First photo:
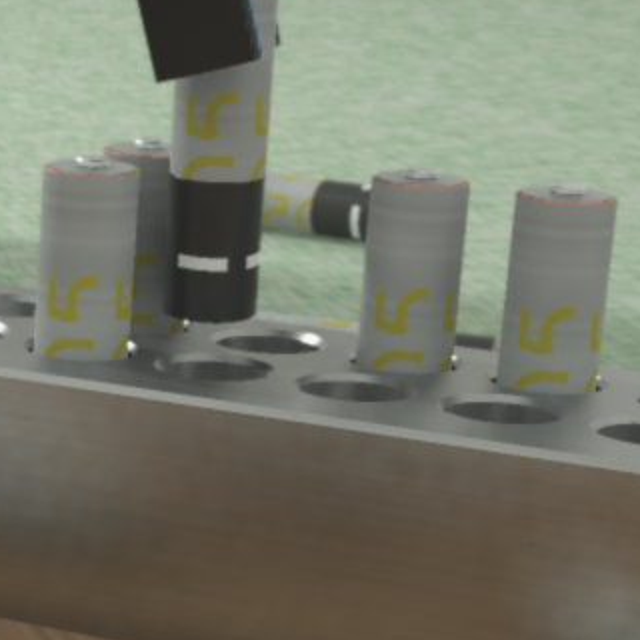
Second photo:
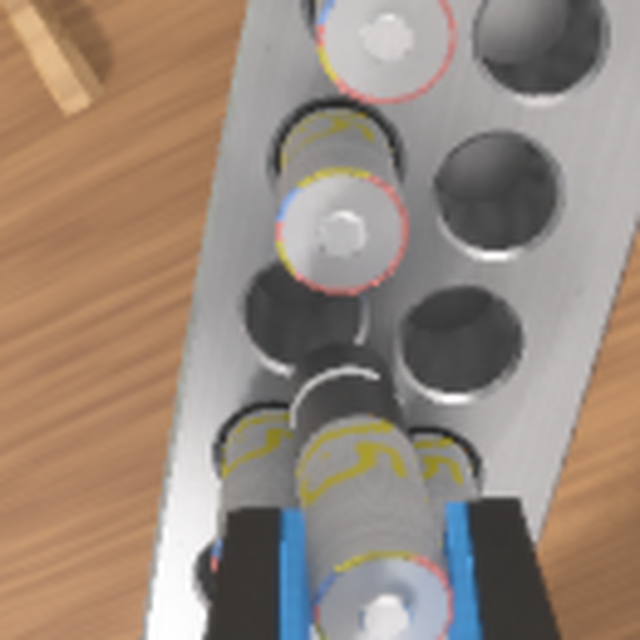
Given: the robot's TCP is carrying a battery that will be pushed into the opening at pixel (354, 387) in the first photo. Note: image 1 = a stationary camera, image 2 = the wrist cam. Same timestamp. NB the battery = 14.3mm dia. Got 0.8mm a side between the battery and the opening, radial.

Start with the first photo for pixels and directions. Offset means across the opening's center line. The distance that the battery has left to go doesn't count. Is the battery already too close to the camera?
No
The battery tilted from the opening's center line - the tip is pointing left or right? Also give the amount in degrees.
Right, 1°
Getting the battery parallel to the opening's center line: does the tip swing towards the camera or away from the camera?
Towards
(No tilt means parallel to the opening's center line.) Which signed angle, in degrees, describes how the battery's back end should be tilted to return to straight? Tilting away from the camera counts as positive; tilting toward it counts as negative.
+3°
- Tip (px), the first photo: (208, 312)
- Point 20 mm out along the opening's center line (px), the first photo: (367, 249)
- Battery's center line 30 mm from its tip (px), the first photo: (221, 116)
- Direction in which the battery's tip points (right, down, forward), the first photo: [-0.01, 0.93, 0.37]
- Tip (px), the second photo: (341, 389)
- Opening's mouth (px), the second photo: (499, 196)
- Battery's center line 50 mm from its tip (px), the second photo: (384, 612)
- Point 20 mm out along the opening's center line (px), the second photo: (524, 248)
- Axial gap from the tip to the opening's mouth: 4.6 mm
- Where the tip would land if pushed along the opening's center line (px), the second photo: (340, 374)
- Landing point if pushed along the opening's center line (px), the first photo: (206, 342)
